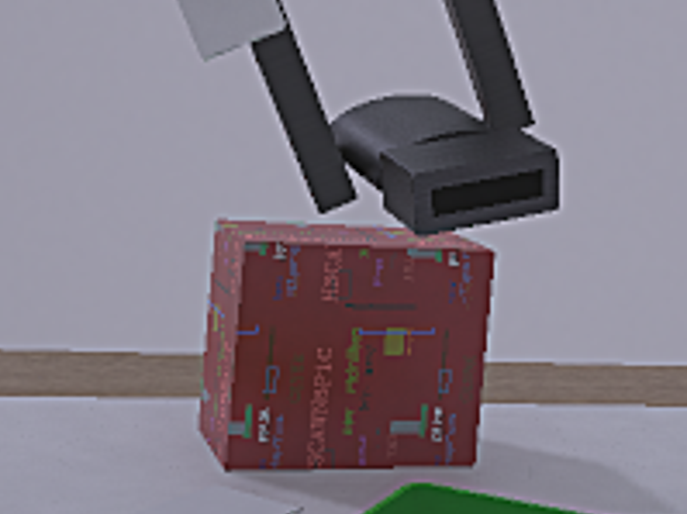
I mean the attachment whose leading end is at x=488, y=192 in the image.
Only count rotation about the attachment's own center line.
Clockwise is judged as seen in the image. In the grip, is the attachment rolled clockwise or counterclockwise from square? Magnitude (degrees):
Clockwise, 17°
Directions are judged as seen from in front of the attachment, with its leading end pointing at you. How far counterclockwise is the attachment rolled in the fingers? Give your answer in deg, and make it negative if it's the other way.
-17
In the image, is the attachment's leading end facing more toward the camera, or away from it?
Toward
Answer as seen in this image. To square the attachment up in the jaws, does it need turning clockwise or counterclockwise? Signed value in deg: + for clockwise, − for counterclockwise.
-17
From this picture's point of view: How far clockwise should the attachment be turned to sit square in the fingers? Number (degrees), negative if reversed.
-17
